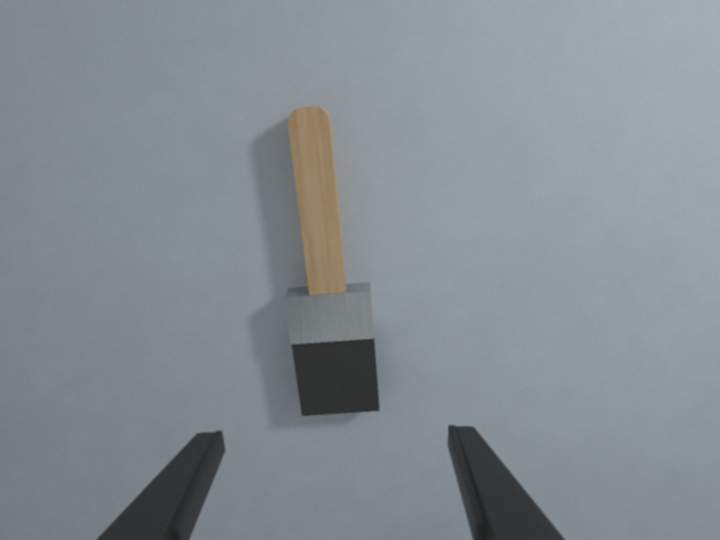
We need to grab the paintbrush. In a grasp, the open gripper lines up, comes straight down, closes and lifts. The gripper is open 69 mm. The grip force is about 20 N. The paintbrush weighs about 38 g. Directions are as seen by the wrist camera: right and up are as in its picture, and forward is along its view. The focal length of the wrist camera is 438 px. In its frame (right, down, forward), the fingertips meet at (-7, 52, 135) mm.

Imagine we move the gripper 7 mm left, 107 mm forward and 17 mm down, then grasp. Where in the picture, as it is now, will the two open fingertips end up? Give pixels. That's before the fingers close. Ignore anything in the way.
(271, 395) and (396, 392)

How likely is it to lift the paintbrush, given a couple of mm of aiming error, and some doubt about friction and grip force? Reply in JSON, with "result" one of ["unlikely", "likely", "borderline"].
{"result": "likely"}

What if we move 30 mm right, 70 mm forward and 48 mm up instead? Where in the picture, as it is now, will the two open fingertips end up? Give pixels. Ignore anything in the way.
(333, 280) and (480, 276)
